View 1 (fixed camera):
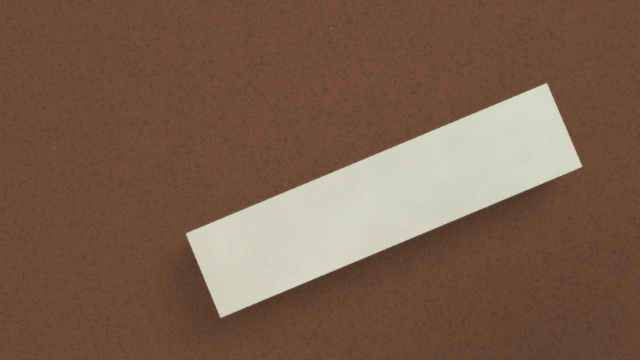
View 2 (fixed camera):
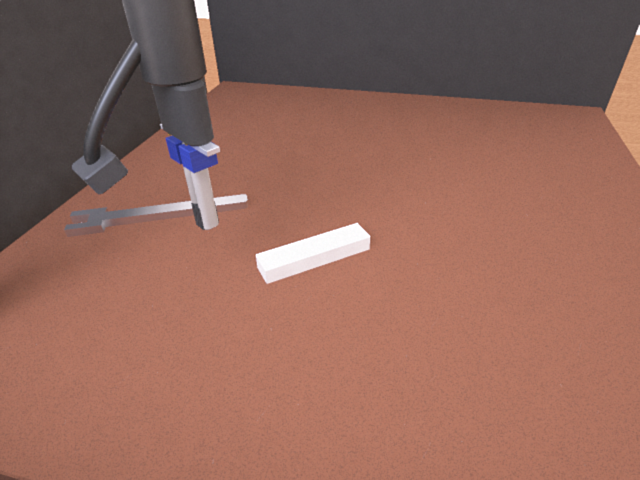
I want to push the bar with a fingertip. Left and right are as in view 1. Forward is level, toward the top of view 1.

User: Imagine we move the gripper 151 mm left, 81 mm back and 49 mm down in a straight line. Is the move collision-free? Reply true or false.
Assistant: true
